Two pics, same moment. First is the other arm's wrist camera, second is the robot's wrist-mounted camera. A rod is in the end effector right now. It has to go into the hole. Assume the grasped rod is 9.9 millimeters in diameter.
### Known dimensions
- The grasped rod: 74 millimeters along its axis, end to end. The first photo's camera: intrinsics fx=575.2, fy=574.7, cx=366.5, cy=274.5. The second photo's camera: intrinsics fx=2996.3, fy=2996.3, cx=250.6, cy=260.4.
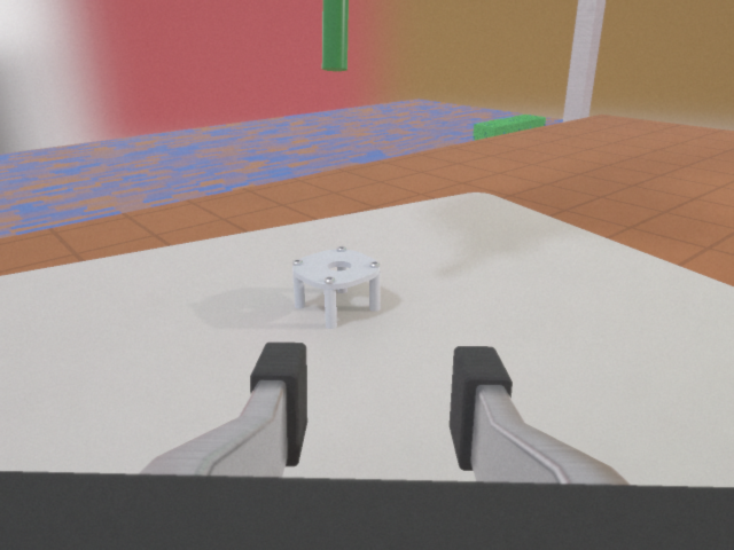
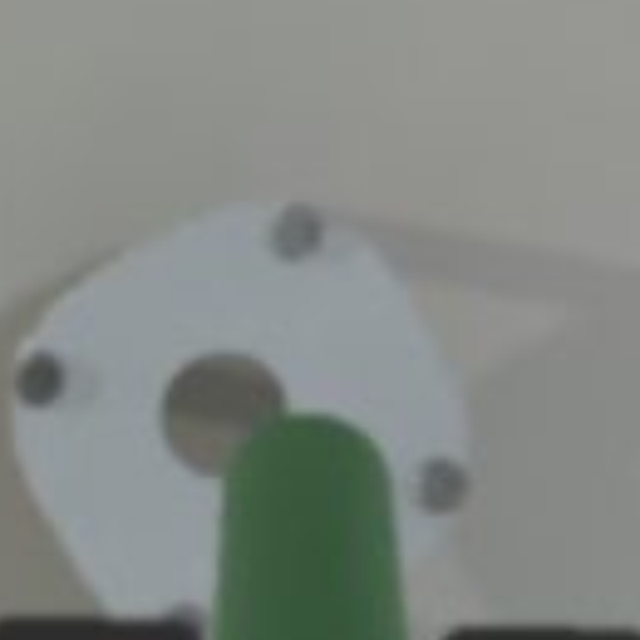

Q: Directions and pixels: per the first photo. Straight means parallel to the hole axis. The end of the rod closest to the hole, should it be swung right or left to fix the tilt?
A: It should be swung right.
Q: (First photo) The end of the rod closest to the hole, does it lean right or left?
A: It leans left.
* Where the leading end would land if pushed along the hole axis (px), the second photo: (223, 375)
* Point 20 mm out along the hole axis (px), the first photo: (338, 224)
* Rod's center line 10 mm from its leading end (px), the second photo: (308, 557)
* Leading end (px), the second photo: (307, 494)
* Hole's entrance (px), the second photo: (225, 415)
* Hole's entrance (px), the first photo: (339, 265)
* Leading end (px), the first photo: (334, 69)
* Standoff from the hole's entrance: 84 mm
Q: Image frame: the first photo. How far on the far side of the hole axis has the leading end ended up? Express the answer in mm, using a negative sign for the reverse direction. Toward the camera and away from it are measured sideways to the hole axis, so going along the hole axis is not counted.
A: -3
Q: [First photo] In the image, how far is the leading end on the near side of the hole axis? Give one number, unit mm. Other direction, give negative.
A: 3
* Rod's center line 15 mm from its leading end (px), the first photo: (335, 28)
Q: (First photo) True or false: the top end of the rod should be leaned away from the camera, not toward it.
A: False
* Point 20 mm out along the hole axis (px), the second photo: (239, 439)
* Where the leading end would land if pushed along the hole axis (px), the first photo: (340, 268)
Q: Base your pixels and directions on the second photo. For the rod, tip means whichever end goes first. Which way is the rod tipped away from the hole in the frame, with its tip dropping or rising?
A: rising
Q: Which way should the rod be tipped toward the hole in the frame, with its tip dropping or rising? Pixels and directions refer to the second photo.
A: dropping
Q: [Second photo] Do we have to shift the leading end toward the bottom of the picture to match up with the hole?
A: Yes
